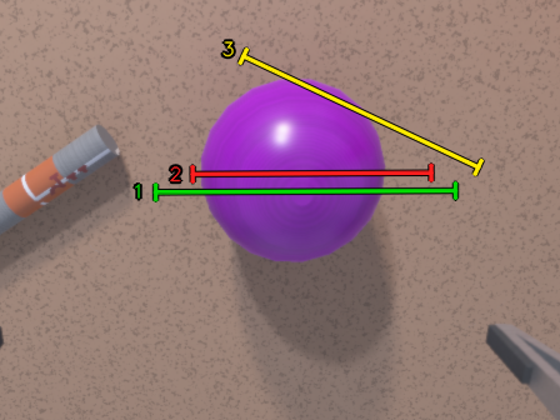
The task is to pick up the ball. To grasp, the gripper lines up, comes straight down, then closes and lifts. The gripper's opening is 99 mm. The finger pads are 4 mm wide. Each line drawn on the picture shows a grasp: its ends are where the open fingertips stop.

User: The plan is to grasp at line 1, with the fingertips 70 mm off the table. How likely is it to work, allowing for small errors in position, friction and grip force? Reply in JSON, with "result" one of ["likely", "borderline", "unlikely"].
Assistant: {"result": "unlikely"}
